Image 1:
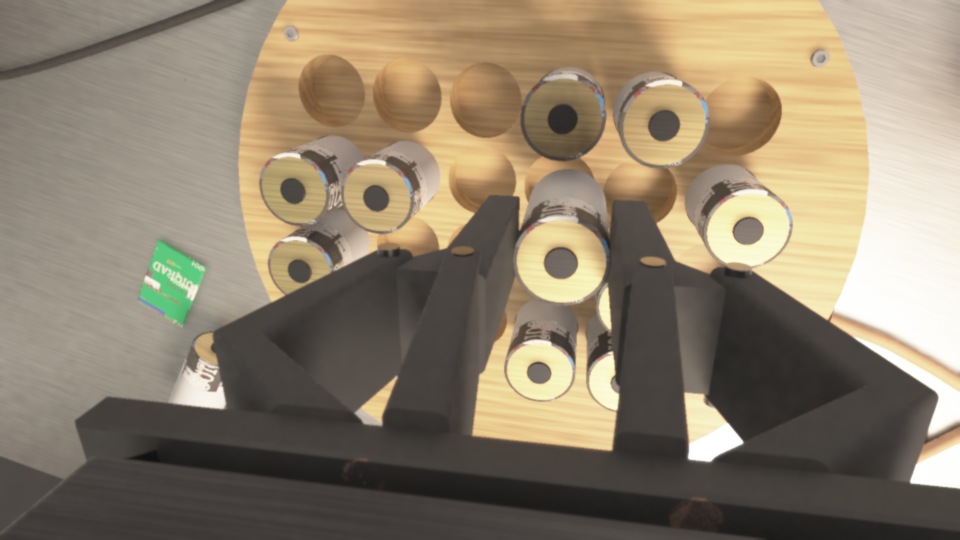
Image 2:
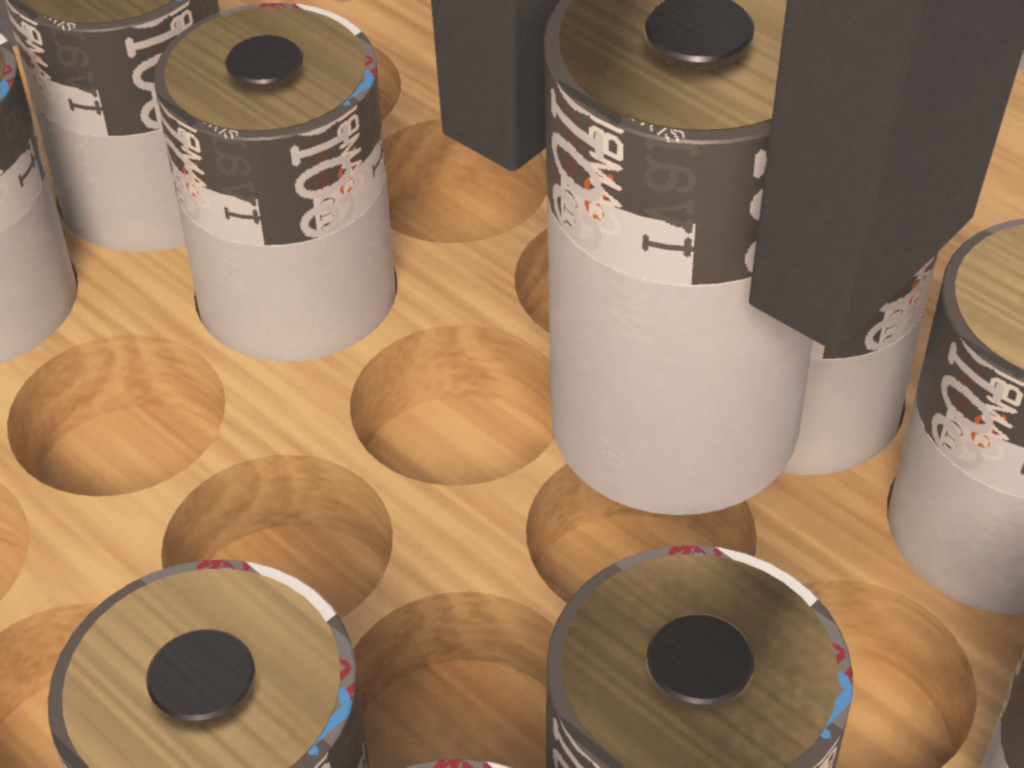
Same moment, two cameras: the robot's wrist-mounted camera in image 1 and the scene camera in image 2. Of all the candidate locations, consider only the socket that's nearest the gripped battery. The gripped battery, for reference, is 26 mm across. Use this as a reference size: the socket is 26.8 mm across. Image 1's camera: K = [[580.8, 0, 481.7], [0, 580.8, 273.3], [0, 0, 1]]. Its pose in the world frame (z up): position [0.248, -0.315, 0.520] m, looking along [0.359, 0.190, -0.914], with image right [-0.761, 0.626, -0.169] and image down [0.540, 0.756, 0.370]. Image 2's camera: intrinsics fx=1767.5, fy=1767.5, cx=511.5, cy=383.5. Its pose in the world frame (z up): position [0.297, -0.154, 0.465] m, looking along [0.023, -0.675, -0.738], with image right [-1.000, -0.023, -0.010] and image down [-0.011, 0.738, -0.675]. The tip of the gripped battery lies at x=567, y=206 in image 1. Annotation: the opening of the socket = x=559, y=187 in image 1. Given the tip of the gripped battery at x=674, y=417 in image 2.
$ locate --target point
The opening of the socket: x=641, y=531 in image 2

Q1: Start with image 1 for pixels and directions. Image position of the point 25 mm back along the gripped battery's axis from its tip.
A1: x=564, y=230

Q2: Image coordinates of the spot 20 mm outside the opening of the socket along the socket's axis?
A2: x=556, y=200

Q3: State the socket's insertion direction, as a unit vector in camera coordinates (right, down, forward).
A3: [0.17, -0.37, 0.91]

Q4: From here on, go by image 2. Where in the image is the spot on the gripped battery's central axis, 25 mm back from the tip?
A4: x=685, y=248

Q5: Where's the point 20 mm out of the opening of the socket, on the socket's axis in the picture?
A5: x=649, y=417

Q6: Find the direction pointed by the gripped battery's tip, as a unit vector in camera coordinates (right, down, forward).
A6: [0.03, 0.65, 0.76]

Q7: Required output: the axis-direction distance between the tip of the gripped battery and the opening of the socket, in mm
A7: 23.5

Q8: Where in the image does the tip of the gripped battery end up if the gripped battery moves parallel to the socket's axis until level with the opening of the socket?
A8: x=662, y=552

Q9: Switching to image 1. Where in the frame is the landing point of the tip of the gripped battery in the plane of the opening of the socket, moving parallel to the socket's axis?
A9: x=569, y=189

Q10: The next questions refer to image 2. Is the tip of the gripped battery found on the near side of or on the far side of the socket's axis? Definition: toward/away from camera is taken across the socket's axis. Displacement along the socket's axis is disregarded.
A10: Near side

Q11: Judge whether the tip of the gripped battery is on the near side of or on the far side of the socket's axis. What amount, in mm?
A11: 2.8 mm to the near side

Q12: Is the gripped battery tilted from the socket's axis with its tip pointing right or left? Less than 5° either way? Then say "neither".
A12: neither

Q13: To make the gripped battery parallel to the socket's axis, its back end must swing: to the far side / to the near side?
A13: Far side

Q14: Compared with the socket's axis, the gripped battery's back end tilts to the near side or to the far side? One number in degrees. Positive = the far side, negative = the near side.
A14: -1.9

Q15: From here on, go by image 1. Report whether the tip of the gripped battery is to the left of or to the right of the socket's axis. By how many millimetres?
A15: 3.8 mm right

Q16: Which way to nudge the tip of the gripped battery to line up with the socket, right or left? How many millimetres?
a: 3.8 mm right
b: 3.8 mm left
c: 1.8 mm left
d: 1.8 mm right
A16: b
